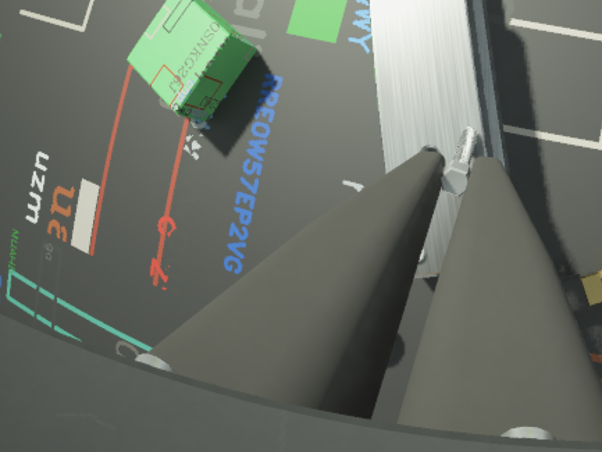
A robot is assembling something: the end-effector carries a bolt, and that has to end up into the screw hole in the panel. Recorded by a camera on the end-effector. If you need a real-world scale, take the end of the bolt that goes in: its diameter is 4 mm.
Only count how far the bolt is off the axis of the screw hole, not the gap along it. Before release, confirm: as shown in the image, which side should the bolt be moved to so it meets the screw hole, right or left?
Left
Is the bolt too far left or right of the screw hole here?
right
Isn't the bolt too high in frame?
Yes
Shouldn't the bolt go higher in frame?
No
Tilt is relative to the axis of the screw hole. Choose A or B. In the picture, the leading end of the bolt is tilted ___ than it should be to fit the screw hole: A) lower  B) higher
B
